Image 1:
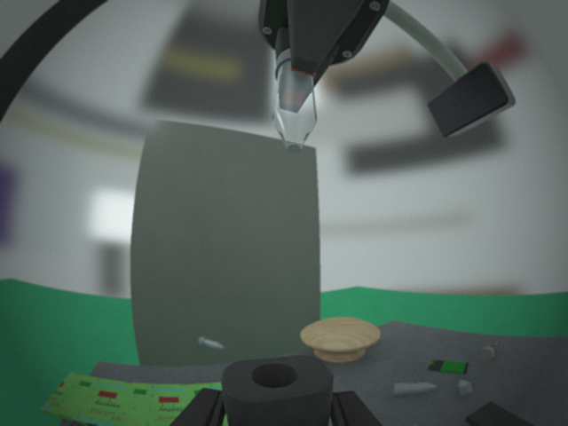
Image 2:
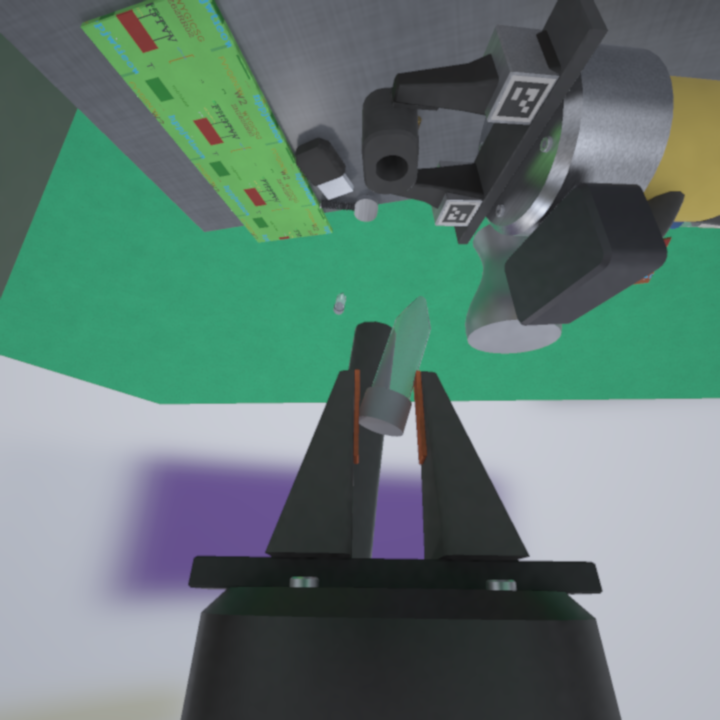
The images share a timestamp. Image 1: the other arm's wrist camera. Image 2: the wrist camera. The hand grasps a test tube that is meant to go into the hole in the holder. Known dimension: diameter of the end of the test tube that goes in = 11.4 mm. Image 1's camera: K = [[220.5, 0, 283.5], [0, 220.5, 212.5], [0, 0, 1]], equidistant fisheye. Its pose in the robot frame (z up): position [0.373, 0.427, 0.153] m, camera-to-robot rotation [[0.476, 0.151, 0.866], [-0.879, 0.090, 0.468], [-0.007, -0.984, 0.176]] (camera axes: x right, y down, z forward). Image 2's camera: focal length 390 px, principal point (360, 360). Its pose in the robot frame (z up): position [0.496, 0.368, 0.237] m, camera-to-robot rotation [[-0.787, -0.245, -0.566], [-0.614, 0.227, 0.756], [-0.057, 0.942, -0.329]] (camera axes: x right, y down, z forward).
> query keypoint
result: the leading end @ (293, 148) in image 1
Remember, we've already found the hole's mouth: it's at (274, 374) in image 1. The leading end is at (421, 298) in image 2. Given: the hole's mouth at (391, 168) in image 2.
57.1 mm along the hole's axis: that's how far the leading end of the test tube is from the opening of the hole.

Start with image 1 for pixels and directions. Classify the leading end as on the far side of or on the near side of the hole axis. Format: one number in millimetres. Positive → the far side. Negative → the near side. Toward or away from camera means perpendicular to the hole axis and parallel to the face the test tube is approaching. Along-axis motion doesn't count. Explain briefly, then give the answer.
Image 1: leading end at (293, 148), hole at (274, 374)
Image 2: leading end at (421, 298), hole at (391, 168)
Let g be the gap along the axis, d the offset away from image 1's camera, and s the offset to the right in image 1
s ≈ 5.1 mm
In image 1 it looks 42.5 mm out along the axis: 0.83 g + 0.56 d - 0.03 s = 42.5
In image 2 it looks 8.9 mm across the axis (right is positive): -0.97 d + 0.25 s = 8.9
Solving: g = 56.7 mm, d = -7.9 mm
Final answer: -7.9

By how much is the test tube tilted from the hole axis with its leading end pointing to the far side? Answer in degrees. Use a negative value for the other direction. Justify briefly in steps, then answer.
If it were straight, the test tube would be seen about 114° from end-on
It's seen about 133° from end-on
Its rear end leans 133 - 114 = 19° to the far side, so its leading end points to the near side
Final answer: -19

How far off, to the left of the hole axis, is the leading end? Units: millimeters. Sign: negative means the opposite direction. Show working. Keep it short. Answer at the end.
Leading end at (293, 148), hole at (274, 374)
Gap along the axis ≈ 57.1 mm
Pushed straight in, it lands at (294, 391)
Its miss has a component of 20.1 px right
Scale that way ≈ 3.97 px/mm
Offset = 20.1 / 3.97 = 5.1 mm
Final answer: -5.1

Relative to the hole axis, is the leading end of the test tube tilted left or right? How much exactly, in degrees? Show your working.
Leading end at (293, 148)
30 mm back along its center line: (295, 82)
If it were straight, that would be at (291, 57)
The difference has a component of 5.1 px right
At about 3.34 px/mm, that's 5.1 / 3.34 = 1.5 mm
Its rear end leans asin(1.5 / 30) = 3° that way, so its leading end points left
Final answer: Left, 3 degrees
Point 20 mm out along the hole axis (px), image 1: (273, 308)
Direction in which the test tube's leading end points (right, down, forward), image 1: [-0.04, 0.89, -0.45]
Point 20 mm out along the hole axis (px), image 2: (392, 212)
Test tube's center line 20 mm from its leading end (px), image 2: (404, 351)
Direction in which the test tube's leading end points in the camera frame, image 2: [0.32, -0.86, 0.40]
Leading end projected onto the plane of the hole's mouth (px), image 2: (415, 160)

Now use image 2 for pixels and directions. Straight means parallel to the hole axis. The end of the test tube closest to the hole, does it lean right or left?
It leans right.
